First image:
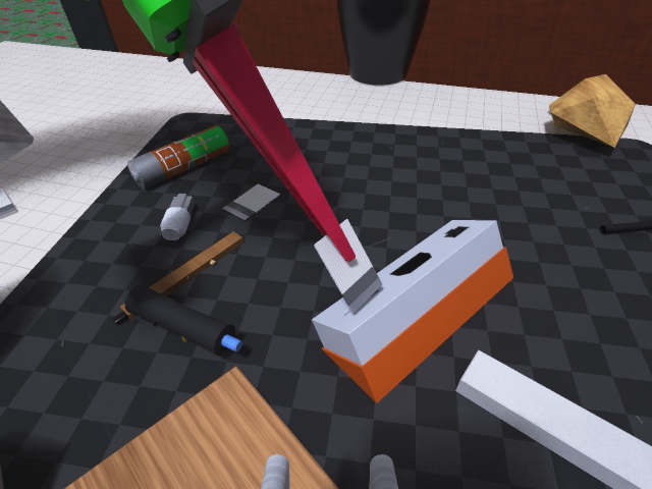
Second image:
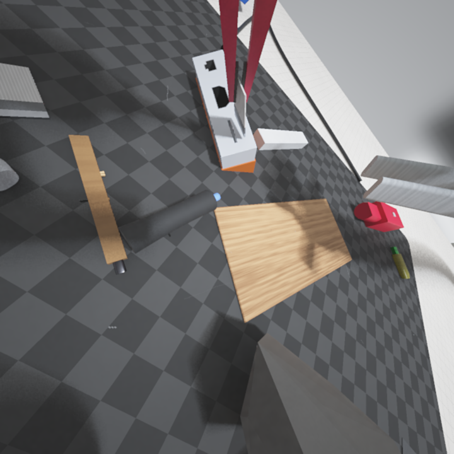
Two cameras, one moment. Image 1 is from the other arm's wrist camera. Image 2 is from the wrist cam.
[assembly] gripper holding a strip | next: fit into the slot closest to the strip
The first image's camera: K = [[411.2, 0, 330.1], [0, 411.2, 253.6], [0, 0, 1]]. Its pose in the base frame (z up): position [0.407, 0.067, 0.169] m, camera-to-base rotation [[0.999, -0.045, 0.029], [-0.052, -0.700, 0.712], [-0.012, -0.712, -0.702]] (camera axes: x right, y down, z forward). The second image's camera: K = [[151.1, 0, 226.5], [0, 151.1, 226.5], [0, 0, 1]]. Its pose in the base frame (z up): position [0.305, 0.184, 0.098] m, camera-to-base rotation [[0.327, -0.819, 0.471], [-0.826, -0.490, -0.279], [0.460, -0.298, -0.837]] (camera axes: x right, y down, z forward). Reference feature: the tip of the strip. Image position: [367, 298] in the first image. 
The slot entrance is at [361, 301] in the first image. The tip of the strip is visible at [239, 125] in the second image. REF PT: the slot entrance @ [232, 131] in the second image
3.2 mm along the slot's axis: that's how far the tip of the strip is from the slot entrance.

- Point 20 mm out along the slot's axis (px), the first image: [346, 263]
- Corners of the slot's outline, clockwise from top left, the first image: [342, 314], [376, 289], [379, 290], [345, 315]
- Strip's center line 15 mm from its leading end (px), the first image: [352, 270]
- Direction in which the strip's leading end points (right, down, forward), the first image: [0.47, 0.83, 0.29]
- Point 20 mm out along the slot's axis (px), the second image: [231, 106]
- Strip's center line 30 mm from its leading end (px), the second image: [239, 87]
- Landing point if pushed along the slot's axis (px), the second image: [239, 129]
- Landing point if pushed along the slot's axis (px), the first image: [370, 304]
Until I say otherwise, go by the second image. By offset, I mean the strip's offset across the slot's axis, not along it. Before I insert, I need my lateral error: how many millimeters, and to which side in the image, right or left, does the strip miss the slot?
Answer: 6 mm, right
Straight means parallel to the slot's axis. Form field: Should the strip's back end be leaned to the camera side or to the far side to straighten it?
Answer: The back end should be leaned 7° to the far side.
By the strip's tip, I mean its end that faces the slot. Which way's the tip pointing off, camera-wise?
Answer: Away from the camera.
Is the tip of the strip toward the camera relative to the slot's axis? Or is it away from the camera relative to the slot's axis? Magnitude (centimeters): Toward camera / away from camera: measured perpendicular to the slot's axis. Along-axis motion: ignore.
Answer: Away, 0.2 cm
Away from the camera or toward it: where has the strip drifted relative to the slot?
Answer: Away from it
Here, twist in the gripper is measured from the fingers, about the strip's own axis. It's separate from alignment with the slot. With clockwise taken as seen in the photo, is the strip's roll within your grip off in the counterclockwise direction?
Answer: Yes
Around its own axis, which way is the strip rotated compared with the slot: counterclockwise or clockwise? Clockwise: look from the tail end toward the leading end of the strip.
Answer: Counterclockwise
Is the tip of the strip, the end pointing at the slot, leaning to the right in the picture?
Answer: Yes
